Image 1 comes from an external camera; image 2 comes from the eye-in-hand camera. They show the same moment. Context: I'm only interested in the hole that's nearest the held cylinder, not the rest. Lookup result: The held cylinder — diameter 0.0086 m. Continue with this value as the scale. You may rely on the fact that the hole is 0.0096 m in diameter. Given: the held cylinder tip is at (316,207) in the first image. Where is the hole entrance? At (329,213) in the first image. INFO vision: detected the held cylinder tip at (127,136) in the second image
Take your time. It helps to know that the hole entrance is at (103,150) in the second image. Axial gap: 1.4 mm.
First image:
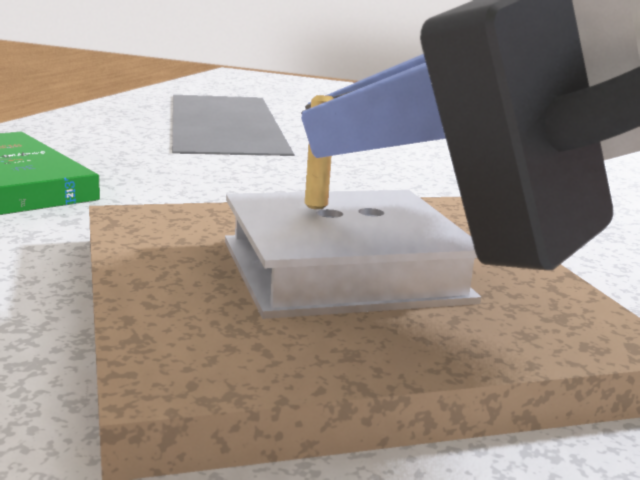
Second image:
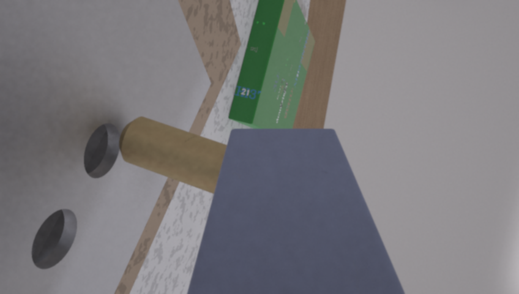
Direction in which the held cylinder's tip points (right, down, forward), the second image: [-0.93, -0.31, 0.19]
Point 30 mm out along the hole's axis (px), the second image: (269,199)
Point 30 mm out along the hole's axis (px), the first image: (335,130)
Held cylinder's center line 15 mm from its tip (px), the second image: (204,163)
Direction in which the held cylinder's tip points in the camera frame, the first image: [-0.07, 0.97, 0.25]
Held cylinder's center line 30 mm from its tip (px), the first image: (321,124)
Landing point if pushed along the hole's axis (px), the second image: (121,135)
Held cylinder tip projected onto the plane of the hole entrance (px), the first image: (315,211)
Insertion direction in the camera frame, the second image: [-0.93, -0.24, 0.26]

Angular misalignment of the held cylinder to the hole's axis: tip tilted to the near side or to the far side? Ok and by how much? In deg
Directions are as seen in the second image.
Near side, 4°

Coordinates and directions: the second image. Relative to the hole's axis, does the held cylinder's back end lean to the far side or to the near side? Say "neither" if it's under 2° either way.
Far side

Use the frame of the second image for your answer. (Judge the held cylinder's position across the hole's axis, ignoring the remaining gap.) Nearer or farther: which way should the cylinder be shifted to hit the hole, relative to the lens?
Nearer

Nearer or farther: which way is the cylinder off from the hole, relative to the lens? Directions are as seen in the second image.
Farther

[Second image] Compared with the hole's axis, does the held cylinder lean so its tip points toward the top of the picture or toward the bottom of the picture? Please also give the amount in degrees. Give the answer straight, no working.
Up, 3°
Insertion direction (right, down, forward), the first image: [-0.06, 0.94, 0.34]

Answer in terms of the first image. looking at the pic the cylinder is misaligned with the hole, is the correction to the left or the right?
to the right
